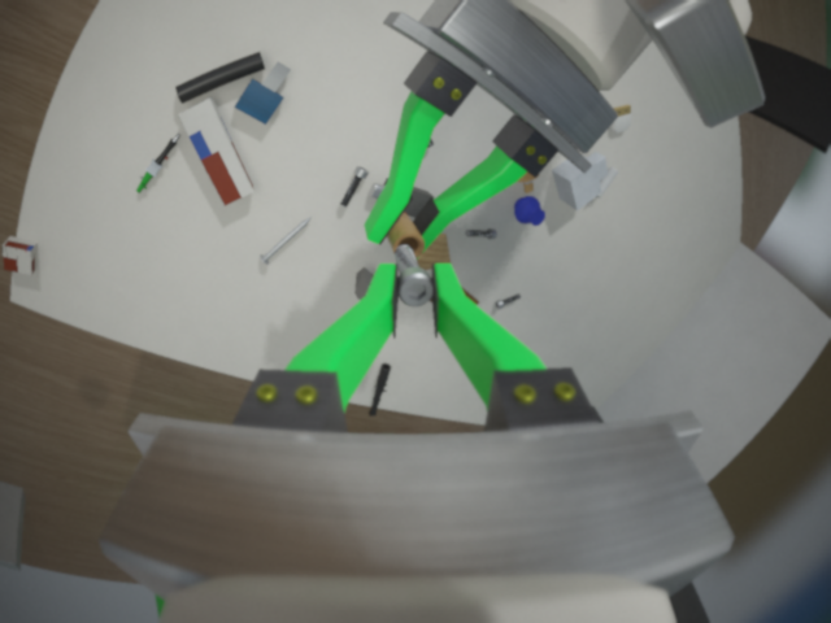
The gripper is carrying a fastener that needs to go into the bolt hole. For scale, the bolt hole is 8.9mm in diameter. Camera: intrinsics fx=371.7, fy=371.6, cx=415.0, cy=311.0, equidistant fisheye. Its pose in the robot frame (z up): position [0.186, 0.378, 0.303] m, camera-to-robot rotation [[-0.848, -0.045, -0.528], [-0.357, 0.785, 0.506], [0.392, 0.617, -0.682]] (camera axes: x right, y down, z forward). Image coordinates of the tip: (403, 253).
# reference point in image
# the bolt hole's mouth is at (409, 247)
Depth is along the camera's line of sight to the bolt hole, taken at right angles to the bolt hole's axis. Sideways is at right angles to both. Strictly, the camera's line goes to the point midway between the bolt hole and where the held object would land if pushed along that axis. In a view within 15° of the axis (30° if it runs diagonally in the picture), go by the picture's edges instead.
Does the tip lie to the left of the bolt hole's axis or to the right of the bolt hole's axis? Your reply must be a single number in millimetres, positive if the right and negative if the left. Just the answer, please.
-3.3
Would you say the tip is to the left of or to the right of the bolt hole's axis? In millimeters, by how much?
3.3 mm left
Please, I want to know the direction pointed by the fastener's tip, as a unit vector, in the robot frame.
[-0.31, 0.11, -0.94]
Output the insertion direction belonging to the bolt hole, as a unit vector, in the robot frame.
[-0.13, -0.01, -0.99]
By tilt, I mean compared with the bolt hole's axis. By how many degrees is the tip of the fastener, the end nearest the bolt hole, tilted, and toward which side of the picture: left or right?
3° to the right
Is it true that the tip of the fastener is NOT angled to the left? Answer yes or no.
yes
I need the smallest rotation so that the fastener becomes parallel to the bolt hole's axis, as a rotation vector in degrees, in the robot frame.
[-7, -11, 1]
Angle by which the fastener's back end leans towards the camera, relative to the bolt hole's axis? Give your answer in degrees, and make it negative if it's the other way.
+13
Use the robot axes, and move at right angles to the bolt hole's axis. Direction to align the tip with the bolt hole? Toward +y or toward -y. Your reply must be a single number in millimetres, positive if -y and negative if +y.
+2.8
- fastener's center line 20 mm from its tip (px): (409, 271)
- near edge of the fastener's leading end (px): (399, 246)
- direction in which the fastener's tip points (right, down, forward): [-0.15, -0.48, 0.86]
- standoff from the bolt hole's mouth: 0.9 mm
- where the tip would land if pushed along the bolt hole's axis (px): (402, 252)
